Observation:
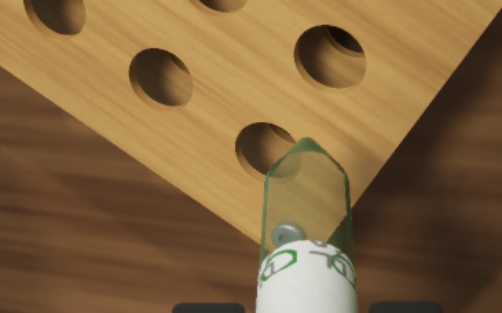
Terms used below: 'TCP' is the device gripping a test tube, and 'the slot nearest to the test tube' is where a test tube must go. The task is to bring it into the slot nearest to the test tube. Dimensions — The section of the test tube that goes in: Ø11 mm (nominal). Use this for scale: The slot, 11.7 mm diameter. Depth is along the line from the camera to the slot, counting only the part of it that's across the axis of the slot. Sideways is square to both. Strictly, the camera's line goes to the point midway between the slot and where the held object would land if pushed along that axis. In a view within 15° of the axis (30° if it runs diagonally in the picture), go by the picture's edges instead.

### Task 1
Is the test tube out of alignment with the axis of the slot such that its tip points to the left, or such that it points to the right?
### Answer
left
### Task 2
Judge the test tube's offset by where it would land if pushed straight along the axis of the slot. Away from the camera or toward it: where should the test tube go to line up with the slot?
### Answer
Toward it
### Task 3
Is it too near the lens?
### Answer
No
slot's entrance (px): (329, 60)
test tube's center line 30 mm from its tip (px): (307, 292)
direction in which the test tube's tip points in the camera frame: [-0.01, -0.46, 0.89]
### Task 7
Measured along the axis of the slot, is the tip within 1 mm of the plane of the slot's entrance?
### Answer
no
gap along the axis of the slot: 19.6 mm
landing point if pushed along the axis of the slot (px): (348, 83)
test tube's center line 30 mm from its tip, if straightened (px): (219, 274)
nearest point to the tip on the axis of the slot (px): (285, 118)
